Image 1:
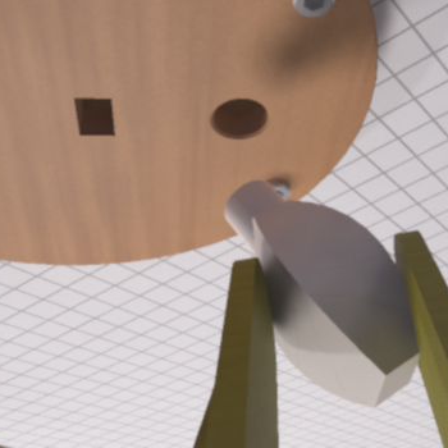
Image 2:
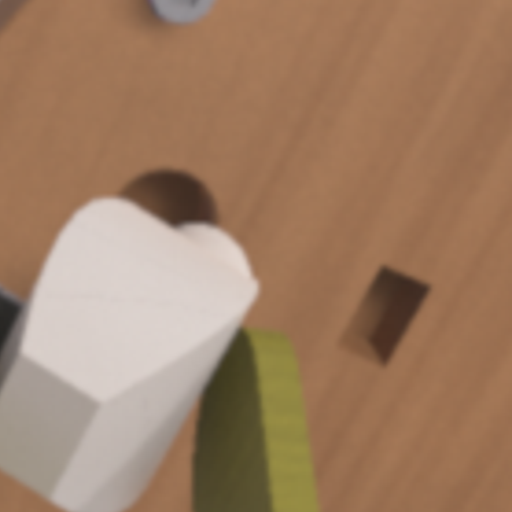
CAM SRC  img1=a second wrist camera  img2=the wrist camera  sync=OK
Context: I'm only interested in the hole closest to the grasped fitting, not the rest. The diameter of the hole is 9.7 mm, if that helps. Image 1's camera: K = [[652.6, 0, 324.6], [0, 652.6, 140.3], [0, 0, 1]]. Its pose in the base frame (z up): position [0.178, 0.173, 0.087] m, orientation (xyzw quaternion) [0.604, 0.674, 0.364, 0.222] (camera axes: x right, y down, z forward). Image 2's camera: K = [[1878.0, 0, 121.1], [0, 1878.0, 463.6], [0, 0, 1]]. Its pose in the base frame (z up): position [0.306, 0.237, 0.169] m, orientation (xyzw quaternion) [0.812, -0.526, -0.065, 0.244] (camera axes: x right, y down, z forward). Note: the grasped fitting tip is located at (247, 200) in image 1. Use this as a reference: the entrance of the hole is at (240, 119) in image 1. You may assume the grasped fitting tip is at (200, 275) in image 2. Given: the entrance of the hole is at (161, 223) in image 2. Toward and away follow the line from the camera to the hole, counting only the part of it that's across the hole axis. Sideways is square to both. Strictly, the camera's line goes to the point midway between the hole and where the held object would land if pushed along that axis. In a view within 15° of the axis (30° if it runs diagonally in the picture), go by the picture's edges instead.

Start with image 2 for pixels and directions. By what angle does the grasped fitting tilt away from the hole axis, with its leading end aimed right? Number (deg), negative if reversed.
23
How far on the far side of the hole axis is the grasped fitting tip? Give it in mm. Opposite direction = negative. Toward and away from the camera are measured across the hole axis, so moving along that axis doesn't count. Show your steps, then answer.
Image 2: leading end at (200, 275), hole at (161, 223)
Image 1: leading end at (247, 200), hole at (240, 119)
Let g be the gap along the axis, d the offset away from image 2's camera, and s the offset to the right in image 2
s ≈ 1.0 mm
In image 2 it looks 5.3 mm out along the axis: 0.39 g + 0.92 d - 0.01 s = 5.3
In image 1 it looks 13.1 mm out along the axis: 0.74 g - 0.48 d + 0.47 s = 13.1
Solving: g = 16.3 mm, d = -1.1 mm
Answer: -1.1
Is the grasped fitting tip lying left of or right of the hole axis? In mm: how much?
Right, 1.0 mm
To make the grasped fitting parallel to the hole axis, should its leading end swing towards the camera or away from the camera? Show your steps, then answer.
Leading end at (200, 275)
30 mm back along its center line: (72, 392)
If it were straight, that would be at (280, 436)
The difference has a component of 106.0 px towards the camera
At about 12.56 px/mm, that's 106.0 / 12.56 = 8.4 mm
Its back end leans asin(8.4 / 30) = 16° that way, so its leading end points away from the camera
Answer: Towards
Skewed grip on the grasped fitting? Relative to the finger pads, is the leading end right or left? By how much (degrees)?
Right, 29°
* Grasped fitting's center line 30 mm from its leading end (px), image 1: (364, 339)
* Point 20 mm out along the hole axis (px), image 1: (248, 214)
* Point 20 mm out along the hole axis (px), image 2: (202, 308)
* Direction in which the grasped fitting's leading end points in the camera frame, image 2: [0.34, -0.36, 0.87]
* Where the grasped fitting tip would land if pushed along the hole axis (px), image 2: (166, 208)
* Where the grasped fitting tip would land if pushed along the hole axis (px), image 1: (241, 125)
